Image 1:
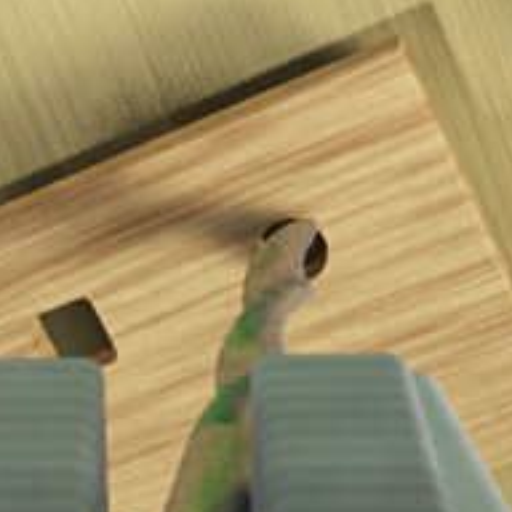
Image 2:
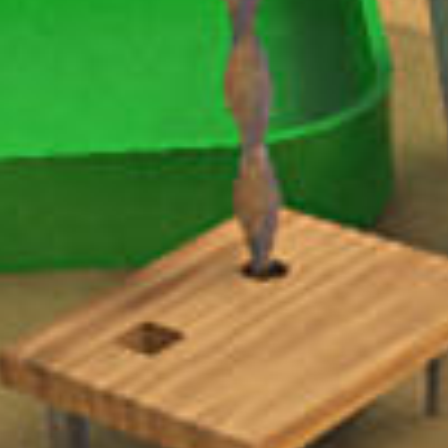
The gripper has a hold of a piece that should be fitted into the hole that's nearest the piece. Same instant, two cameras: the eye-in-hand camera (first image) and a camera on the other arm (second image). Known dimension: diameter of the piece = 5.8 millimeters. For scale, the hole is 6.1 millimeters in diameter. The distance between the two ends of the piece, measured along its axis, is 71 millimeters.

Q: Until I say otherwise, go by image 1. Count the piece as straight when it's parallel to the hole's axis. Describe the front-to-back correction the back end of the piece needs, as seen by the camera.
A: Leaning toward the camera

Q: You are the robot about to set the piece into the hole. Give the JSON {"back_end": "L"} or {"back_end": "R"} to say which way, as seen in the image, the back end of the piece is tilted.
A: {"back_end": "L"}

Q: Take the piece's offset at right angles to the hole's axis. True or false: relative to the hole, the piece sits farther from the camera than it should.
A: False

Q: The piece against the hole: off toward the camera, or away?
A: toward the camera

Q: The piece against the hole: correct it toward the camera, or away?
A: away
